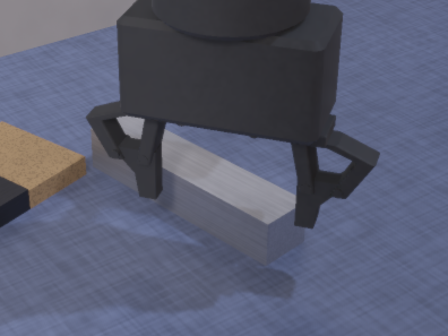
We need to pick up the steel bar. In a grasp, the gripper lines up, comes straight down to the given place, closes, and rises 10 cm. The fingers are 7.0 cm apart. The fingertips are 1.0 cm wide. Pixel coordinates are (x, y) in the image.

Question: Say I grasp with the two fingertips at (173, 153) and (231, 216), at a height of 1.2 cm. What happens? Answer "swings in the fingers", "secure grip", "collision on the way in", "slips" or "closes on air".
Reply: collision on the way in
